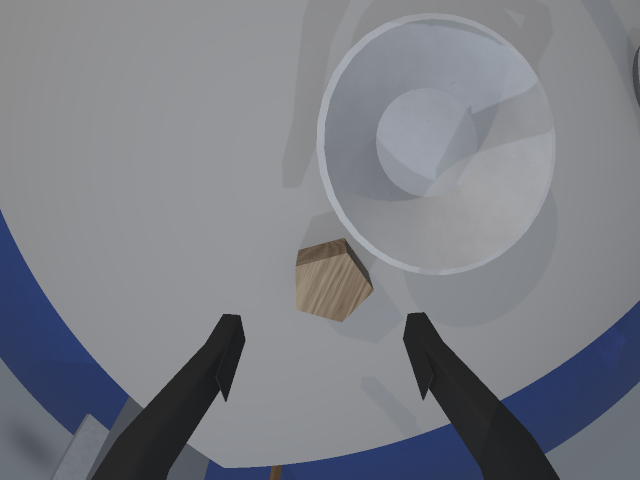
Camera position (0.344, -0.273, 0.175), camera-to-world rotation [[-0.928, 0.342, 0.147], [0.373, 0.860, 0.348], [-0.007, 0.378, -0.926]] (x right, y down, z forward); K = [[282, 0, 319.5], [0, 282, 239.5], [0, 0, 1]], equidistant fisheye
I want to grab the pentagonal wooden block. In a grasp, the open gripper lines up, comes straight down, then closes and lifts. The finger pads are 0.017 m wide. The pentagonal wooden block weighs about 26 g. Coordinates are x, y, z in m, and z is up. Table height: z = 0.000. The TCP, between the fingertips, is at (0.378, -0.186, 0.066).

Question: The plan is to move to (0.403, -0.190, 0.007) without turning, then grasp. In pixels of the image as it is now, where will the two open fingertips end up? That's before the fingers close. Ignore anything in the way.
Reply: (231, 279) and (348, 280)

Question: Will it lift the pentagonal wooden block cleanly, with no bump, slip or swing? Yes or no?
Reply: No

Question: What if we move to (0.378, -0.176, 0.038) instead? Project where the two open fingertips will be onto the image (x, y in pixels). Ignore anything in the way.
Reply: (261, 310) and (397, 309)

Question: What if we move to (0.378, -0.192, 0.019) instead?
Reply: (256, 274) and (385, 273)

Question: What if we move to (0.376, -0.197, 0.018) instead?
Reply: (254, 265) and (384, 264)
